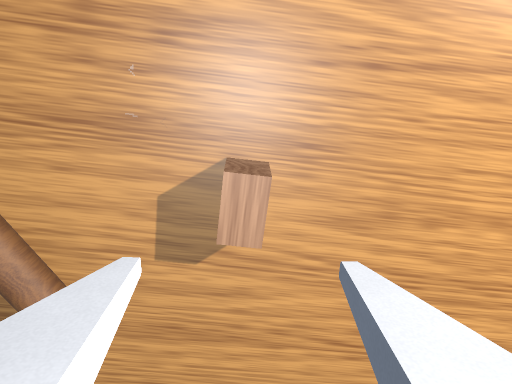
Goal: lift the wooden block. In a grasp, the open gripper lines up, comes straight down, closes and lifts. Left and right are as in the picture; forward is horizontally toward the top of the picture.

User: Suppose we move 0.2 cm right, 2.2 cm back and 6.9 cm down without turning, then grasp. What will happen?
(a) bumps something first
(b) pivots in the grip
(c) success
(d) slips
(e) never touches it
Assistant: c

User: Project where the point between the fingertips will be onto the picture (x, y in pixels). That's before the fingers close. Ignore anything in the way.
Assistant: (247, 235)
